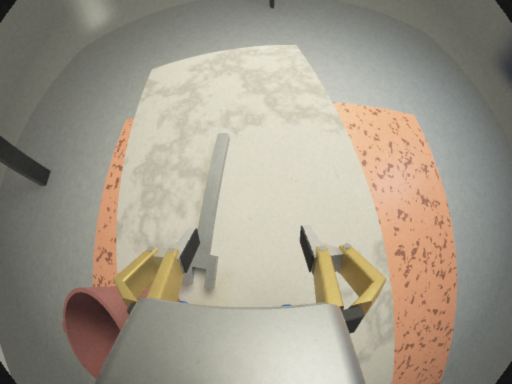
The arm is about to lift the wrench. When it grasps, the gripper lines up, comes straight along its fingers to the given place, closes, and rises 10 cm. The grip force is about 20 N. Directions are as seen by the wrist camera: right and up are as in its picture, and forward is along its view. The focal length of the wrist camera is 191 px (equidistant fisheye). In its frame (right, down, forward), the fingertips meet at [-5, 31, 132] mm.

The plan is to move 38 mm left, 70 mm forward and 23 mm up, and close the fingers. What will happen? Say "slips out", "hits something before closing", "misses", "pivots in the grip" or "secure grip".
secure grip

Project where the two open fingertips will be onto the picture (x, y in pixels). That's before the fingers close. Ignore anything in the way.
[184, 200] and [249, 198]

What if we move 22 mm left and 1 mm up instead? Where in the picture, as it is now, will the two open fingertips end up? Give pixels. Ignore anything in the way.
[172, 232] and [269, 232]

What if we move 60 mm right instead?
[281, 236] and [370, 229]

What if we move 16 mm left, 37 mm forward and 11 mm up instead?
[193, 214] and [272, 213]
